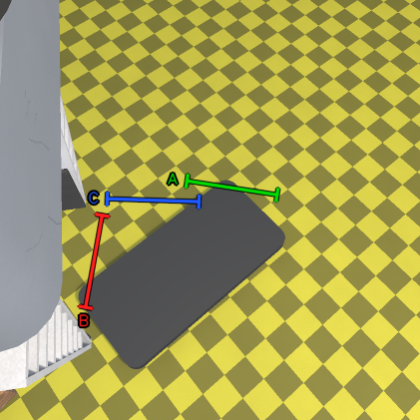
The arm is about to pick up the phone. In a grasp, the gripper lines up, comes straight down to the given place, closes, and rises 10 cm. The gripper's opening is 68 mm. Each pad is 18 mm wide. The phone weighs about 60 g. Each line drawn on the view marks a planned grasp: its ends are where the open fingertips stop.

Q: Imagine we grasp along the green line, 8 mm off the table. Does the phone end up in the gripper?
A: No
